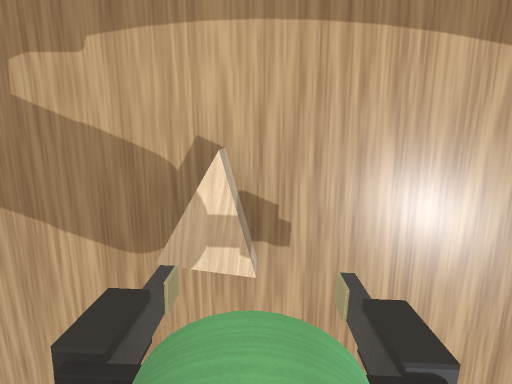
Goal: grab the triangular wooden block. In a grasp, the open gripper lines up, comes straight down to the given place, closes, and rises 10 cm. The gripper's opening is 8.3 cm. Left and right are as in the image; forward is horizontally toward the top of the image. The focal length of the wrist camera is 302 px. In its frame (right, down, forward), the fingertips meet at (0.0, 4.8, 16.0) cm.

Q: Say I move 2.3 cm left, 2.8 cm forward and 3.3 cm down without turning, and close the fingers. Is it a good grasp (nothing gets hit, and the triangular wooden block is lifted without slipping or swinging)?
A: Yes.

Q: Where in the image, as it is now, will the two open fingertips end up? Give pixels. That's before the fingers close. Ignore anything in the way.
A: (154, 212) and (287, 217)

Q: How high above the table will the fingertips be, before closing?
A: 1.5 cm

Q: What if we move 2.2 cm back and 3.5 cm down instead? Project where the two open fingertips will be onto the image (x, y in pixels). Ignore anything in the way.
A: (194, 284) and (320, 290)
